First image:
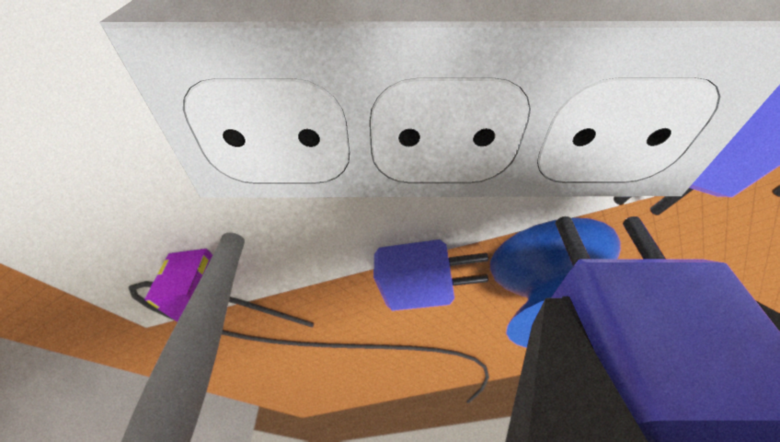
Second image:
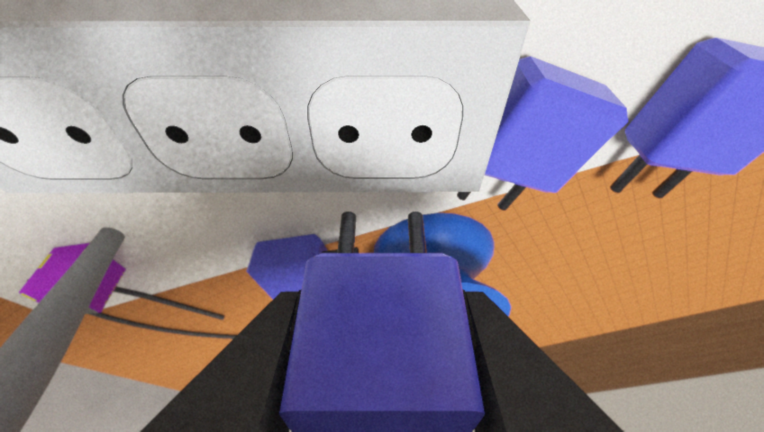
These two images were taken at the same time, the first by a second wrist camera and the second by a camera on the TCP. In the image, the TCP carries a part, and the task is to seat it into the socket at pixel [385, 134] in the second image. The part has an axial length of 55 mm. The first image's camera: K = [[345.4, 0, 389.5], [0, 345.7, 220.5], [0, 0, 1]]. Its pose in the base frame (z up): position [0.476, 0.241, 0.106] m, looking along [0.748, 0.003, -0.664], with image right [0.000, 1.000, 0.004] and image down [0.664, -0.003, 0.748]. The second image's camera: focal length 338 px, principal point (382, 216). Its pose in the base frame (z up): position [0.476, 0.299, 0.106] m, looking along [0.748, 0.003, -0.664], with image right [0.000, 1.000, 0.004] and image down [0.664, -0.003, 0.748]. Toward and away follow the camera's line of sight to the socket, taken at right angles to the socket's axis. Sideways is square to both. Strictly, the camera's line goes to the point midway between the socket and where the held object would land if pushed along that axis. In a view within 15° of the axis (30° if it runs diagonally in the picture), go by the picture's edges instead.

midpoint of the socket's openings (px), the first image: (621, 137)
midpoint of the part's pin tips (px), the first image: (596, 220)
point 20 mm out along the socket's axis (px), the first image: (662, 191)
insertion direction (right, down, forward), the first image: [0.00, -0.75, 0.66]
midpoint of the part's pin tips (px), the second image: (382, 215)
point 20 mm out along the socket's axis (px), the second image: (386, 187)
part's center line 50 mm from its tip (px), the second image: (382, 412)
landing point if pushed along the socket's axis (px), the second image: (381, 191)
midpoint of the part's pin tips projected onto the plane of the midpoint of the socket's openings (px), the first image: (583, 196)
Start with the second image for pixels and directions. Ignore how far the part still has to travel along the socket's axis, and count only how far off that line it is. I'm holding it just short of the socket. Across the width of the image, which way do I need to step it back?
To the right.
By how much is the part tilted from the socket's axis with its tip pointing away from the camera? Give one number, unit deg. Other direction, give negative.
0
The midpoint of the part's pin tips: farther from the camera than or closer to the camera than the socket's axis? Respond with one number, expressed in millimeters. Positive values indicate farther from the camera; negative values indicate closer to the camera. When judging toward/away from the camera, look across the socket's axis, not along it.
+20.8
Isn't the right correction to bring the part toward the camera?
Yes
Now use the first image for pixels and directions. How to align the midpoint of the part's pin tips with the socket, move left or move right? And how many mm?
right, 15.0 mm
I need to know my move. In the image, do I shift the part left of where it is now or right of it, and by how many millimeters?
Right of it, 15.0 mm
